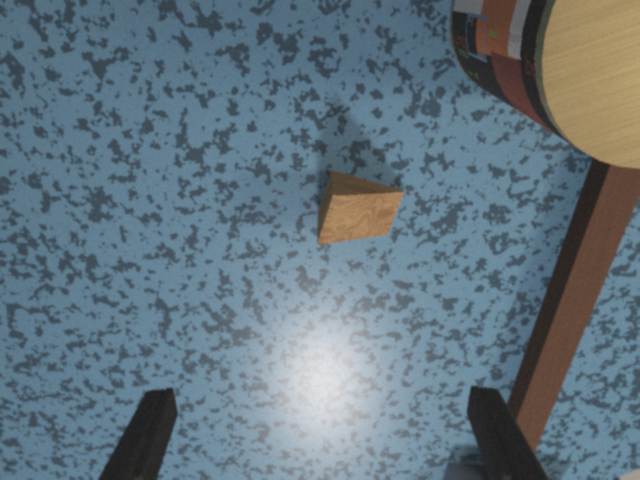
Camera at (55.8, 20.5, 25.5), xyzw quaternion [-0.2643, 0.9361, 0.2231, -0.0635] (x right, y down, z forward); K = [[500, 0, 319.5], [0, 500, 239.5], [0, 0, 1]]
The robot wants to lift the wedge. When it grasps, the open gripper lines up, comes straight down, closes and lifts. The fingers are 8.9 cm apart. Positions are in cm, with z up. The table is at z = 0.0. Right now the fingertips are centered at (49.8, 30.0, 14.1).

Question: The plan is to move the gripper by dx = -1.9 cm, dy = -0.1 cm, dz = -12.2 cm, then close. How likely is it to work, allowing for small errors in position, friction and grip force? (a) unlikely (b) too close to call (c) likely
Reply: a
